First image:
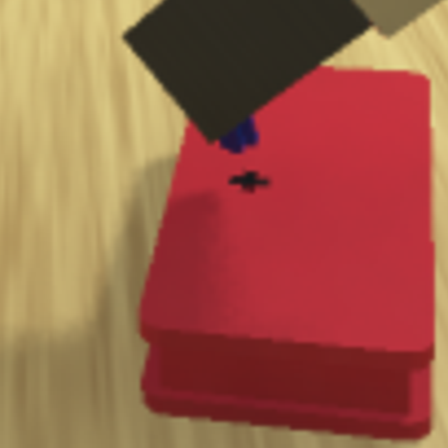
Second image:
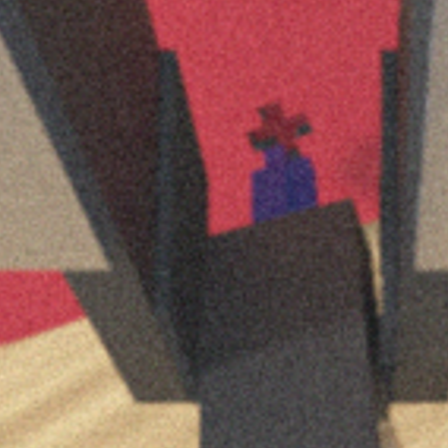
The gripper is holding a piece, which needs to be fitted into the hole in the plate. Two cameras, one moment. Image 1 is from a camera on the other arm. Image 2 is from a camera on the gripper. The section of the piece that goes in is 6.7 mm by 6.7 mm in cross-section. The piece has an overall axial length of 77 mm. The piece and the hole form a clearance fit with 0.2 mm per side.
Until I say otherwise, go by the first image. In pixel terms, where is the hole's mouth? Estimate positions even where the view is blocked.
(249, 181)
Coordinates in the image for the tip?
(240, 144)
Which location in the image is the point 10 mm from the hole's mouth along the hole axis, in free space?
(248, 131)
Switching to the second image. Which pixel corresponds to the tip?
(283, 170)
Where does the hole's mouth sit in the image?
(279, 132)
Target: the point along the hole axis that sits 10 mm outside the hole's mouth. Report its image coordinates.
(275, 169)
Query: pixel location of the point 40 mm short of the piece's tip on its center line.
(296, 430)
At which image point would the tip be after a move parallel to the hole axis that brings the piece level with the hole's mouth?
(286, 143)
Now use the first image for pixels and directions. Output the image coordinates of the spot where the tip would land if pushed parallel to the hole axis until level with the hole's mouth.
(241, 181)
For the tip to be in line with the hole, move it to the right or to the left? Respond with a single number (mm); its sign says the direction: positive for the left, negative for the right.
-1.5
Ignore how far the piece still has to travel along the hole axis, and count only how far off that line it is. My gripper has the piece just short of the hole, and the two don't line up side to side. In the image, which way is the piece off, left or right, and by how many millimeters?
Left, 1.5 mm
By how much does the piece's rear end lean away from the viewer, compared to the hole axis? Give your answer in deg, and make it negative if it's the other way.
2
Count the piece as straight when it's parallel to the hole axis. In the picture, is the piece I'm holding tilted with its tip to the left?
No
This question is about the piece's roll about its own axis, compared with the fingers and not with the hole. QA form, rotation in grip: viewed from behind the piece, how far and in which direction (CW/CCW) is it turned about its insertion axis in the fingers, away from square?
16° CCW
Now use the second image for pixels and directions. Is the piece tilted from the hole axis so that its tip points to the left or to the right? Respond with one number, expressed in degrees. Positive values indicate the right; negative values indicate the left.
-6
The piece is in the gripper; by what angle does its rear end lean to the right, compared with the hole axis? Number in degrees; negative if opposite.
6
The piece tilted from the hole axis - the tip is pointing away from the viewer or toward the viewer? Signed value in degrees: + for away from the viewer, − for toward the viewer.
-11
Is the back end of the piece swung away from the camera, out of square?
Yes
